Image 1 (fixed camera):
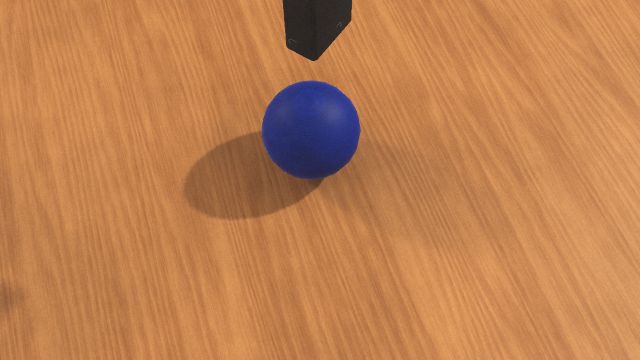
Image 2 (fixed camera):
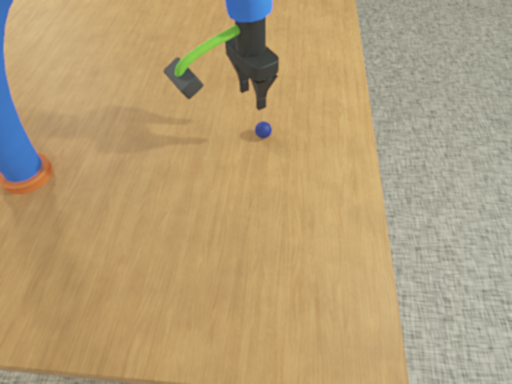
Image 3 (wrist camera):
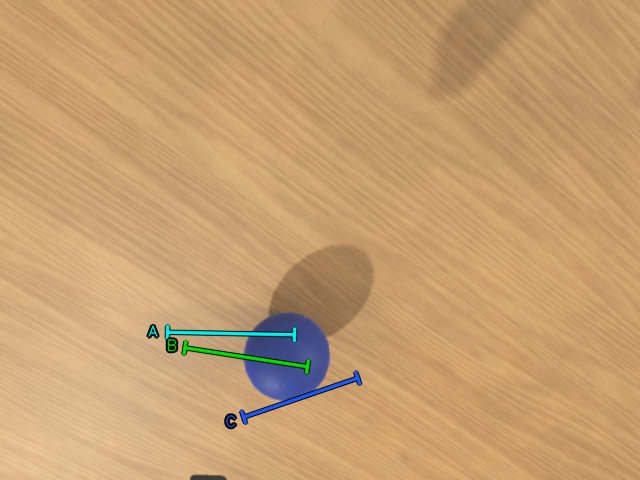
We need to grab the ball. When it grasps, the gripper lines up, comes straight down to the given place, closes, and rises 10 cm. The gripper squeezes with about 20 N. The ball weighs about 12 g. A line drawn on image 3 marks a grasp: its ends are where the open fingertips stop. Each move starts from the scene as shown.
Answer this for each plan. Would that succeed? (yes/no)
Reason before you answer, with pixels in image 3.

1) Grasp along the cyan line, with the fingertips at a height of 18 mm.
Open fingertips: (167, 332) and (294, 334)
Way in: a finger hits the ball at (293, 377).
Answer: no

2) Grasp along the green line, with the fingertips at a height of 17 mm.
Open fingertips: (184, 347) and (307, 366)
Way in: a finger hits the ball at (309, 382).
Answer: no
